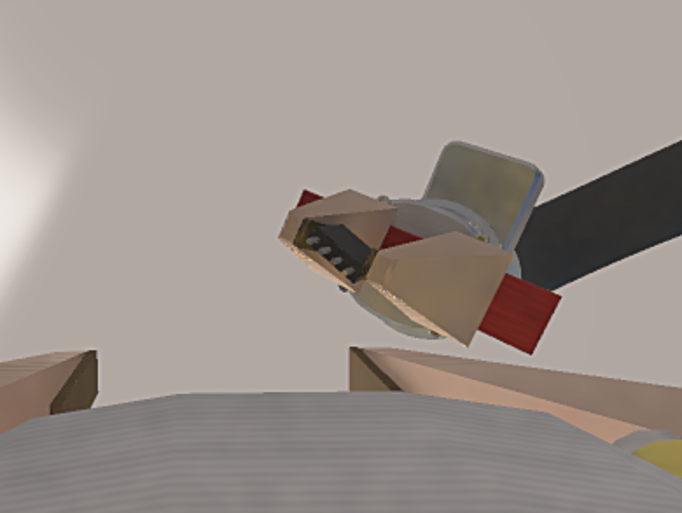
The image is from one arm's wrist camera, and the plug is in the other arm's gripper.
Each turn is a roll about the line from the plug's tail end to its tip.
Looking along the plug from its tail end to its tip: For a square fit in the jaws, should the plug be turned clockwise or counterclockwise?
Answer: Clockwise
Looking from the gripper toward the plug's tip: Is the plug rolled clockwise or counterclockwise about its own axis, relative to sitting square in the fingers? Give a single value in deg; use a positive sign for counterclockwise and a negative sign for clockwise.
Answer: 18
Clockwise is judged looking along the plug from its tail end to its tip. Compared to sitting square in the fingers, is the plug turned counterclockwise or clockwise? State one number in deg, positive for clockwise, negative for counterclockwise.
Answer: -18
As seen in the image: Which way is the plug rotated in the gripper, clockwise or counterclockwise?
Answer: Clockwise
